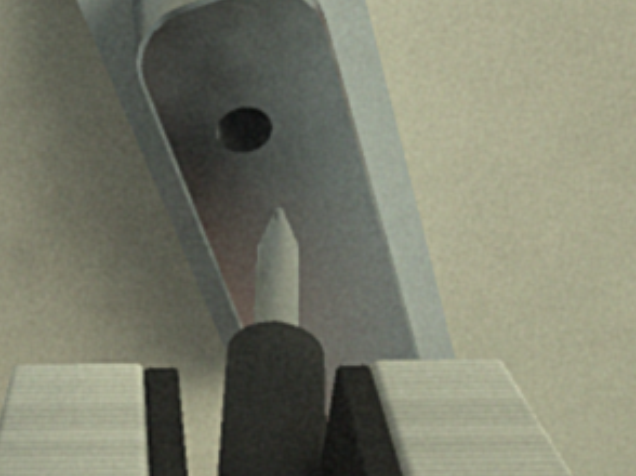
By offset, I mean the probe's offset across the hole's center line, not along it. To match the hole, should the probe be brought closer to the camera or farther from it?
Closer
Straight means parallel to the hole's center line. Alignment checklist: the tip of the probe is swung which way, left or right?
right
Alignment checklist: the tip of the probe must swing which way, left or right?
left
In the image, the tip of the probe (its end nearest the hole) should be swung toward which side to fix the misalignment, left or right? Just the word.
left
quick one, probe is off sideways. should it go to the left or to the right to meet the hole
to the left
